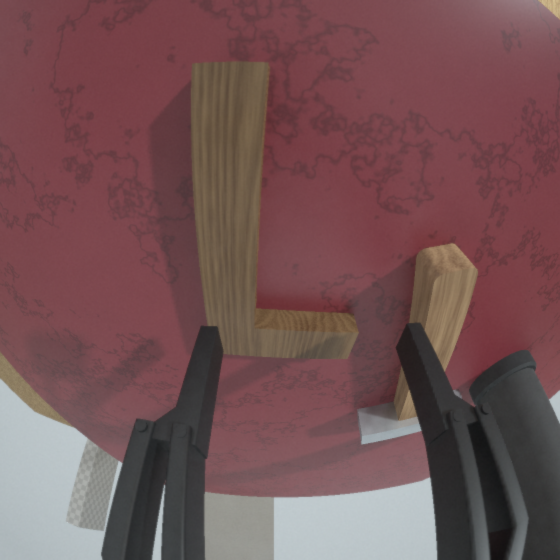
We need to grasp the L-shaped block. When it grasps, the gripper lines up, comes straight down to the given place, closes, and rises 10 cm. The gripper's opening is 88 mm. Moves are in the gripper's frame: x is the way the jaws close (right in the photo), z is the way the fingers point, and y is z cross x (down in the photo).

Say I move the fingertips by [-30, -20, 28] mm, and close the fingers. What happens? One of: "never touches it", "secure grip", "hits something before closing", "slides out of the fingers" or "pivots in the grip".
secure grip

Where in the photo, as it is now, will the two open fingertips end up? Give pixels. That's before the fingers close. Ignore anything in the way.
[169, 271] and [339, 270]

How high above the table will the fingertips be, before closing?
7 mm
